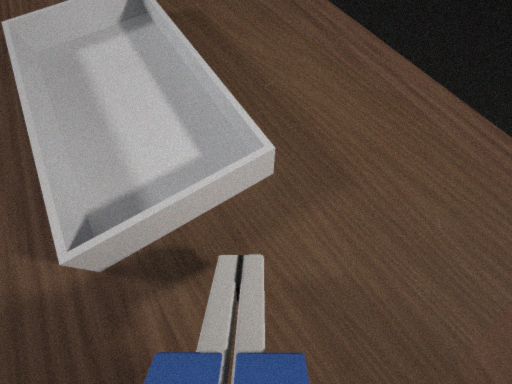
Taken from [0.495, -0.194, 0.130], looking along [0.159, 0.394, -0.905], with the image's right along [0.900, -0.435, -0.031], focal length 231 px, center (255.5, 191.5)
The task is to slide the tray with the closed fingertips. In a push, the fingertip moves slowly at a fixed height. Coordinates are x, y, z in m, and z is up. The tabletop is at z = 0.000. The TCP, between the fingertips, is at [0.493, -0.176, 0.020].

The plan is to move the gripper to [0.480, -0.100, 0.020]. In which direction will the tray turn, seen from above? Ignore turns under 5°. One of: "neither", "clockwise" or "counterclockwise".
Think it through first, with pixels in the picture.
The push goes from [241, 264] to [166, 151].
In the picture, it goes mostly up.
The center of mass is at [127, 96]. Projected to the push's height, it's at [118, 82].
The push's line passes through the center of mass.
Pushing up, through the center of mass, slides it with almost no turn.
Answer: neither
